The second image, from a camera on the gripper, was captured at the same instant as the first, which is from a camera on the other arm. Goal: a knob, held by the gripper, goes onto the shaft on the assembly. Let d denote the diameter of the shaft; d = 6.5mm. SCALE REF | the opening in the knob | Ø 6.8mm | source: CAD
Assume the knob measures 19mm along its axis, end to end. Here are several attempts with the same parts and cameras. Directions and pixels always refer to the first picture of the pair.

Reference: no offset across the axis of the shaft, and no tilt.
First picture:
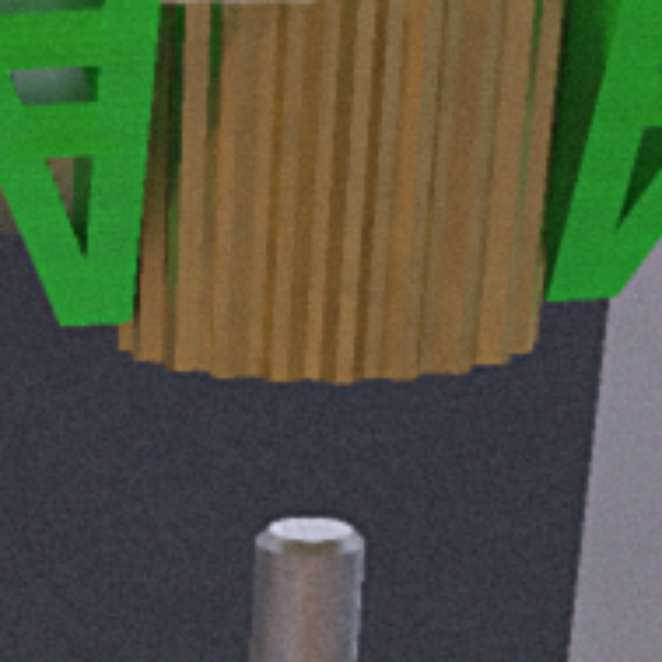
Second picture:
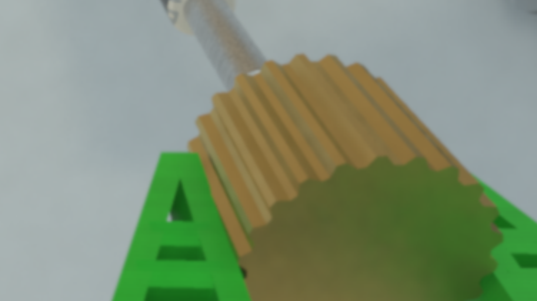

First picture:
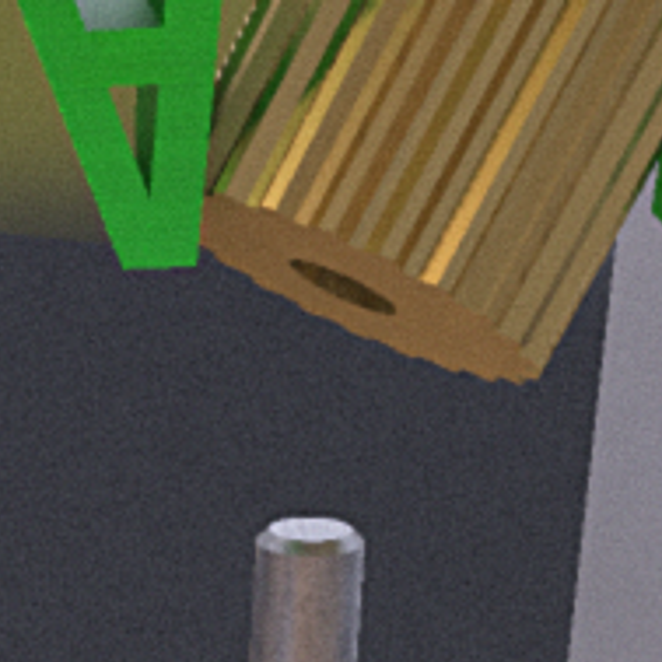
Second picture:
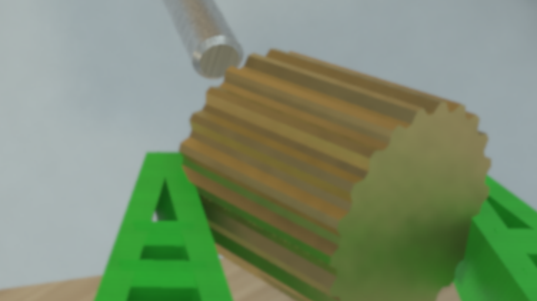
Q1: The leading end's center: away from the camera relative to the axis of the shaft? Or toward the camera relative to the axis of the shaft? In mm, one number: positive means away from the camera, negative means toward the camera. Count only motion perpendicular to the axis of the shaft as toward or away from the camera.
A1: -3
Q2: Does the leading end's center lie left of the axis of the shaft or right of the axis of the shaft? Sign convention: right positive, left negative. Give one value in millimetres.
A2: 1
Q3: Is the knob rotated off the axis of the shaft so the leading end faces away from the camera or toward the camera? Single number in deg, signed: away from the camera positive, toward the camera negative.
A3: -21
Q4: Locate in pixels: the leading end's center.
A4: (343,287)
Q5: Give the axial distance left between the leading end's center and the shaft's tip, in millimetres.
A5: 15 mm

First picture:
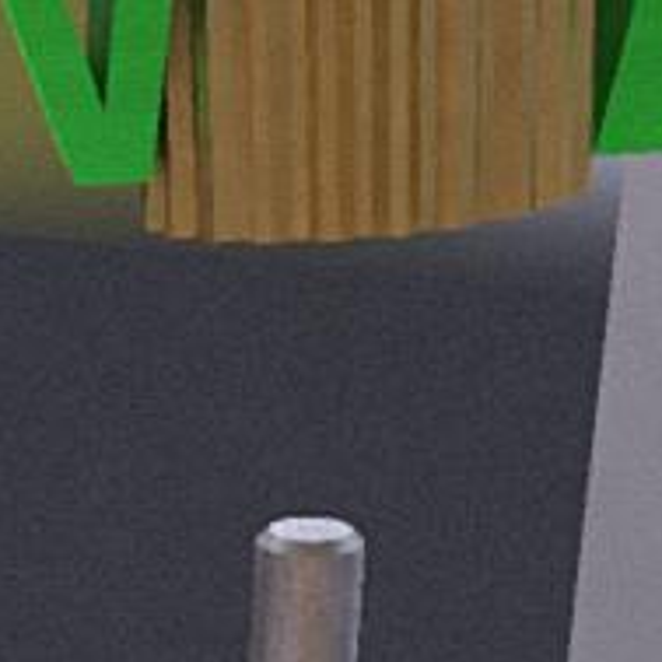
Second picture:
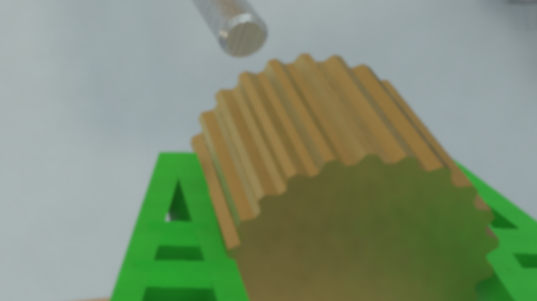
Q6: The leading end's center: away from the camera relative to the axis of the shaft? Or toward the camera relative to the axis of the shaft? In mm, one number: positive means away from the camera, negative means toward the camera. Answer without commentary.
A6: -4
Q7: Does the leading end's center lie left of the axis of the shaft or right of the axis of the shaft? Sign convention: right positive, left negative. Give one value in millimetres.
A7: 2
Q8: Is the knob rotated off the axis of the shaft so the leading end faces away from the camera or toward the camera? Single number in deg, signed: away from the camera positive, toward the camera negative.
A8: 1
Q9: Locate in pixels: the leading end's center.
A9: (361,201)
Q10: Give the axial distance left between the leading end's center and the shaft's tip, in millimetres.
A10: 20 mm

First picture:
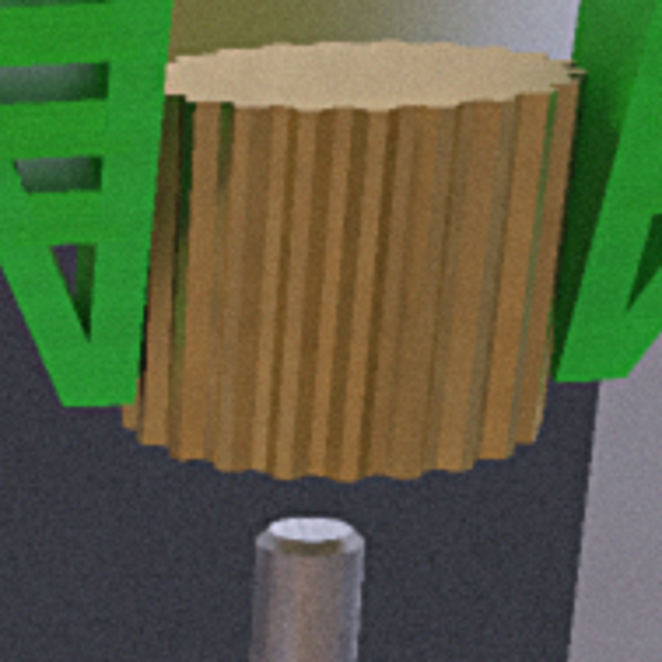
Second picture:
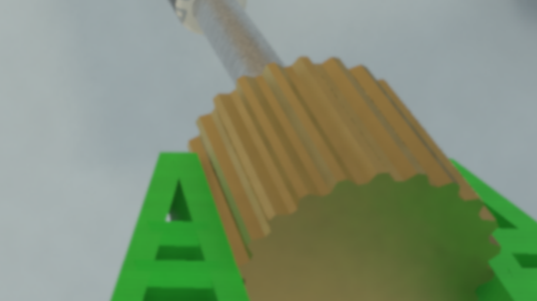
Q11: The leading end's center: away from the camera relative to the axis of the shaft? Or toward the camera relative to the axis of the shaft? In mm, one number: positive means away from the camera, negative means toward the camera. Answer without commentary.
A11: -2
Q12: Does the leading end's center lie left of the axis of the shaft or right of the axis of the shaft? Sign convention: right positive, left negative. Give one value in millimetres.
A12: 1
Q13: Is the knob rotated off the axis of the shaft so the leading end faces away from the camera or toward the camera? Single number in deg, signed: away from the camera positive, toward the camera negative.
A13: 4
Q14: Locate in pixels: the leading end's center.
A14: (326,415)
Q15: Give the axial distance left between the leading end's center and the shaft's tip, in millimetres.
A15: 8 mm
